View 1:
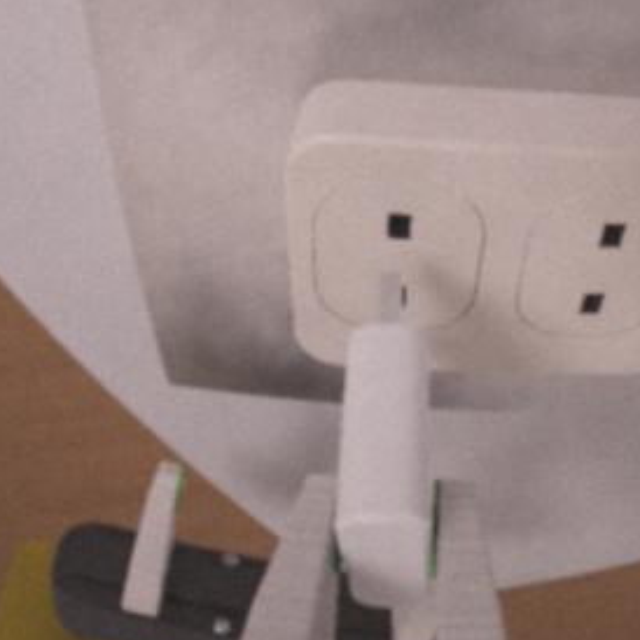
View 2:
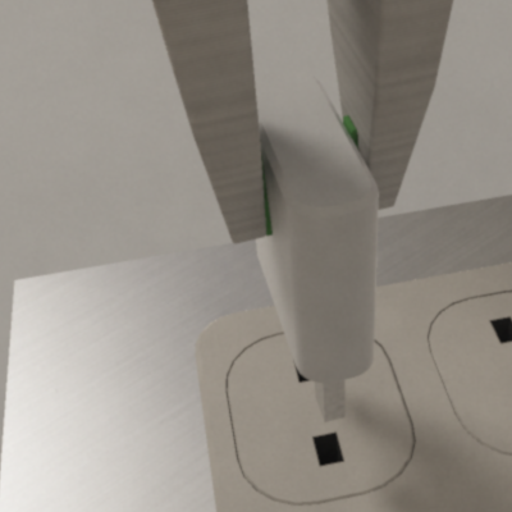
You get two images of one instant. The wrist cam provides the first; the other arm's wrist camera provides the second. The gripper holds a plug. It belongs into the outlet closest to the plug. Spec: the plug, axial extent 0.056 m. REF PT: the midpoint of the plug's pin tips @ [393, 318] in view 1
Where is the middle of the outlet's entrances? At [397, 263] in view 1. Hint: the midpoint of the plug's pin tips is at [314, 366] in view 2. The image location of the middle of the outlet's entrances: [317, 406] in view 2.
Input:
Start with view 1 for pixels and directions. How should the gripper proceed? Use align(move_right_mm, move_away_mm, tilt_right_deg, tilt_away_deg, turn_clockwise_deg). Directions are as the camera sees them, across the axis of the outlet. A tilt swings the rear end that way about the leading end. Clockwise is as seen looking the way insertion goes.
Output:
align(0.1, -1.6, -2, 0, 4)
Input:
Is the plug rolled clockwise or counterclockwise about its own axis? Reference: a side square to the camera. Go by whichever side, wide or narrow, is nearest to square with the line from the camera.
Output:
Counterclockwise
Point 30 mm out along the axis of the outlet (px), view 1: [390, 371]
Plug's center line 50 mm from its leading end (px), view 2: [306, 162]
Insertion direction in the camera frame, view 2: [0.05, 0.74, 0.67]
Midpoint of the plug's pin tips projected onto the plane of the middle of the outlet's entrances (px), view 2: [318, 412]
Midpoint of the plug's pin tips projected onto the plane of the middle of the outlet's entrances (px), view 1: [396, 268]
